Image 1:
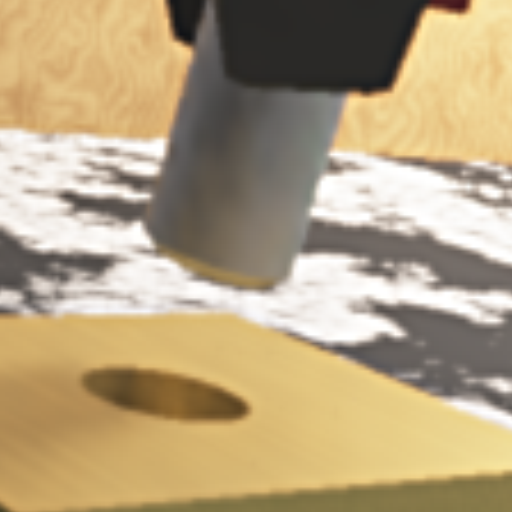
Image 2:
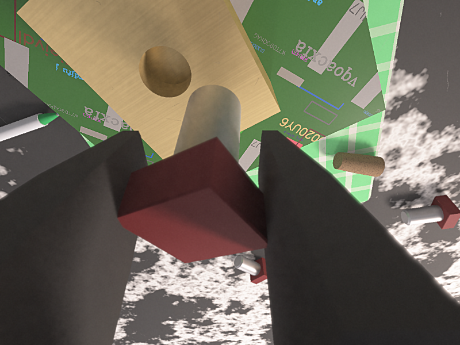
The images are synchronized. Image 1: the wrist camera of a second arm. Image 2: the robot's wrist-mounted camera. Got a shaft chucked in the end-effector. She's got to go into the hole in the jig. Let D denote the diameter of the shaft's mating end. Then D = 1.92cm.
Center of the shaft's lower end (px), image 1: [212, 263]
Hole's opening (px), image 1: [164, 393]
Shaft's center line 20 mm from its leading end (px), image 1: [258, 110]
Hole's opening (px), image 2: [165, 73]
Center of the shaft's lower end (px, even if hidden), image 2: [214, 105]
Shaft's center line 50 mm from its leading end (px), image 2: [195, 229]
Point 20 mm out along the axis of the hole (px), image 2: [155, 97]
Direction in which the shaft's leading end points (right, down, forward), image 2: [0.06, -0.76, 0.65]
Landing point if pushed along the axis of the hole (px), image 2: [215, 91]
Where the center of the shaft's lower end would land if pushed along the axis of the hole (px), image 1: [199, 356]
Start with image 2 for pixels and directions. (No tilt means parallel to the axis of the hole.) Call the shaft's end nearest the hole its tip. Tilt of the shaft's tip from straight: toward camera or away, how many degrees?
Toward, 8°
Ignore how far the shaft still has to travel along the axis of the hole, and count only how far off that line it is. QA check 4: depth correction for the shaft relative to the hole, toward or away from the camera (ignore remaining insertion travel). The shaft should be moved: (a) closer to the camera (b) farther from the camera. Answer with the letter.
a
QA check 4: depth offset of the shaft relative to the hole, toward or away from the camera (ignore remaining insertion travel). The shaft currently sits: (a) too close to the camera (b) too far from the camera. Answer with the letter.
b
